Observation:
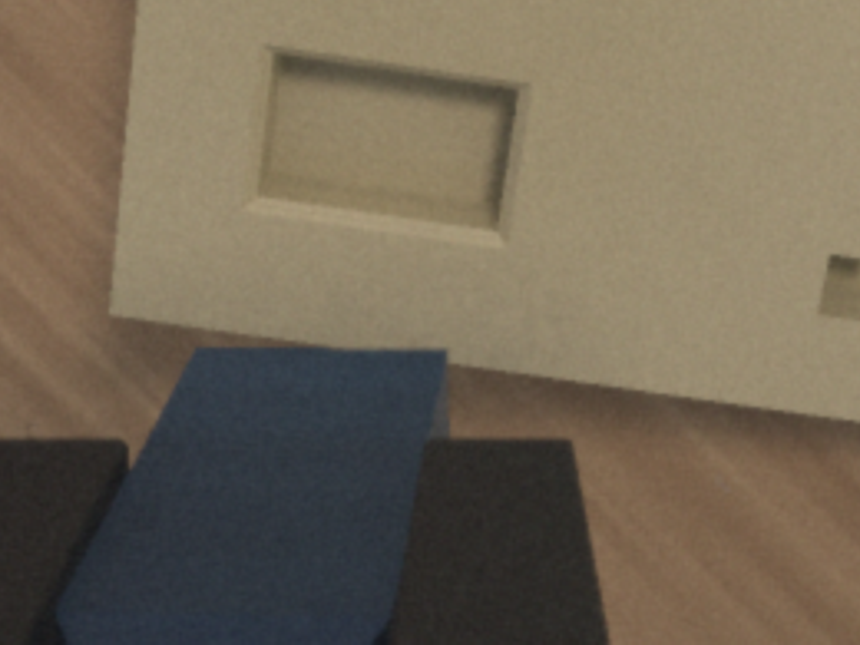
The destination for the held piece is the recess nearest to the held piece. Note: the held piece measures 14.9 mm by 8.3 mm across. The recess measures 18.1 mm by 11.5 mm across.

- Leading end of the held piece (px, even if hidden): (327, 403)
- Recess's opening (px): (385, 148)
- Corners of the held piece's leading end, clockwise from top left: (216, 353), (434, 355), (436, 453), (221, 451)
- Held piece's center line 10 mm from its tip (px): (292, 505)
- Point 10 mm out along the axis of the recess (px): (365, 210)
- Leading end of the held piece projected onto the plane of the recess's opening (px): (377, 234)
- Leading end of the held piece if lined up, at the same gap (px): (336, 300)
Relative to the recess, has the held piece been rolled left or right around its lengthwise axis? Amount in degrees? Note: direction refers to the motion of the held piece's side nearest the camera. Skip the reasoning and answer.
9° left
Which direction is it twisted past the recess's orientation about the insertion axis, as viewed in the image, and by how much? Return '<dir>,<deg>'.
counterclockwise,9
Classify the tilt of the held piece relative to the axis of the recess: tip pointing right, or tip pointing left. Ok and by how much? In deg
1° right
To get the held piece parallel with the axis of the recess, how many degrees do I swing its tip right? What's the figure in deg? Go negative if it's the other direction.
-1
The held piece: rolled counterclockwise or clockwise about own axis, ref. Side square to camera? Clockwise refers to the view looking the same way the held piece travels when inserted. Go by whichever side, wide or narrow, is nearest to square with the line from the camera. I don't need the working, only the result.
Counterclockwise
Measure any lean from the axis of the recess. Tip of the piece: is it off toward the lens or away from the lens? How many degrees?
Away from the lens, 2°
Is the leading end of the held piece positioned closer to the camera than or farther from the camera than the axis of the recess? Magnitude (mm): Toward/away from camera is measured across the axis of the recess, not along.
6.8 mm farther
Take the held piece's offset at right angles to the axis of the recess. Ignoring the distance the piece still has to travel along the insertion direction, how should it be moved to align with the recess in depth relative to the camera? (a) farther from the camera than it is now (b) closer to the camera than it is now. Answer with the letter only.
b
